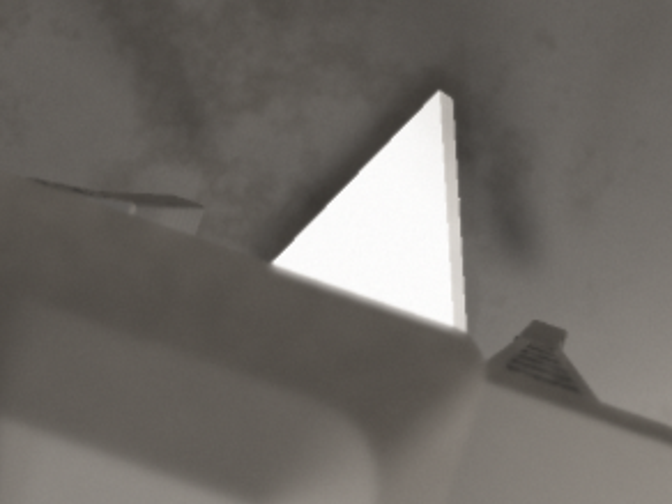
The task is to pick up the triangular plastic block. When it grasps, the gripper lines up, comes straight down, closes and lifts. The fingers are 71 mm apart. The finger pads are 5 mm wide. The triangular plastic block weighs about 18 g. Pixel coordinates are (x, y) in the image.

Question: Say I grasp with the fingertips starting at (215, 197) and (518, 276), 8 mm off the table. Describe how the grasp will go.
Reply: It's held firmly, and lifts cleanly.
